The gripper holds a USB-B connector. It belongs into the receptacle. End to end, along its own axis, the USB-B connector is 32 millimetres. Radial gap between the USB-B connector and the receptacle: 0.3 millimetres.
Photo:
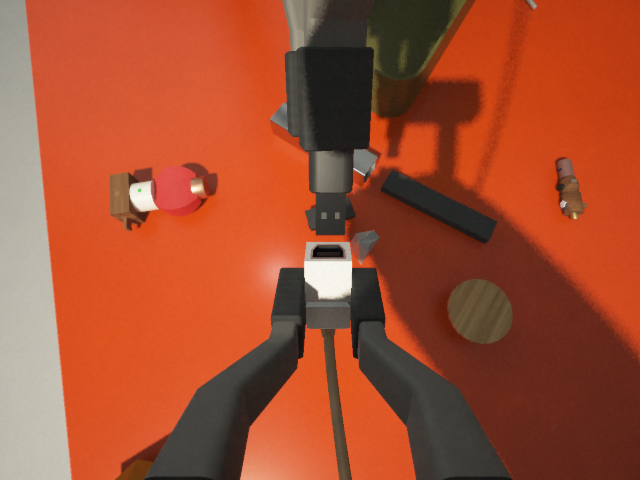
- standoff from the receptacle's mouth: 5.7 mm
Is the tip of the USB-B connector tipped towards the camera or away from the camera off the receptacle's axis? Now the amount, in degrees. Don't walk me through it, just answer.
towards, 4.0°
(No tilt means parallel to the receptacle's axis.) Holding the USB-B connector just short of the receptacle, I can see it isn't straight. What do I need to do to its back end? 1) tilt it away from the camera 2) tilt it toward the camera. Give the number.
2
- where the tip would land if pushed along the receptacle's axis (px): (329, 249)
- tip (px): (329, 231)
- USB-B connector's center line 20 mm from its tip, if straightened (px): (330, 160)
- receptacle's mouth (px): (328, 251)
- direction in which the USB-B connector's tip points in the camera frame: [-0.01, 0.93, 0.36]
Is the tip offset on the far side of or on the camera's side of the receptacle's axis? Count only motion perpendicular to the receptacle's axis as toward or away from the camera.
far side
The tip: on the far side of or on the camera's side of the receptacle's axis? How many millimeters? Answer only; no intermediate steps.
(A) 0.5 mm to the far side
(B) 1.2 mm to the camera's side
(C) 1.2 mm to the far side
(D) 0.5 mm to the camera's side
C
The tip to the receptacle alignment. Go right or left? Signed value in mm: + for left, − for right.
0.5
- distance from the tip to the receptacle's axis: 1.3 mm
